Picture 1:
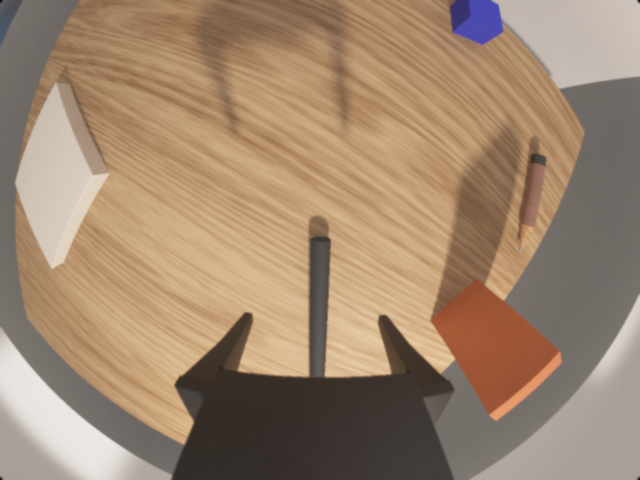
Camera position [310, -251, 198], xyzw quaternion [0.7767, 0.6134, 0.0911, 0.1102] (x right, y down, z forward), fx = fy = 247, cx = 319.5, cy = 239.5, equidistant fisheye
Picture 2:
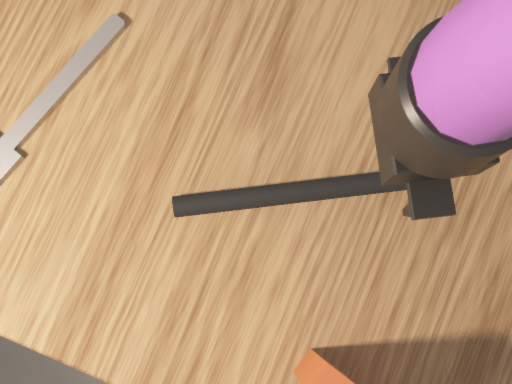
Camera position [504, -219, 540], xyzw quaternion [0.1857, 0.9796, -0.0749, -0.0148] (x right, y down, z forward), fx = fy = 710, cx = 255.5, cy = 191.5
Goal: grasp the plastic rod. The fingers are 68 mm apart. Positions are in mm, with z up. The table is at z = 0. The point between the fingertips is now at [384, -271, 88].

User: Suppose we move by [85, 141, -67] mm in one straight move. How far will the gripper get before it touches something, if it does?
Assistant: About 112 mm

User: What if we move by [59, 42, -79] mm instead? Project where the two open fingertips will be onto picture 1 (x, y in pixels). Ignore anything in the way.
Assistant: [339, 311] and [410, 309]

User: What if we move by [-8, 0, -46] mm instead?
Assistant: [264, 270] and [362, 272]
